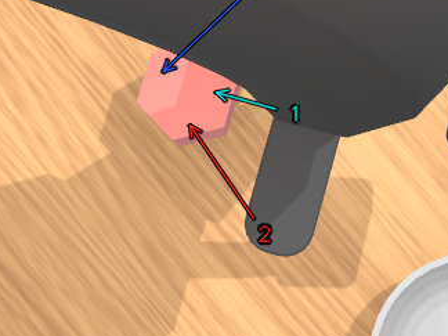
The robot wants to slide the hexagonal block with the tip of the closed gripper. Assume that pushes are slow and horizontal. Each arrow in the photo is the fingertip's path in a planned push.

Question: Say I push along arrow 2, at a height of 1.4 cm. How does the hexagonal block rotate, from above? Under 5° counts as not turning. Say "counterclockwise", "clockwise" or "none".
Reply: clockwise
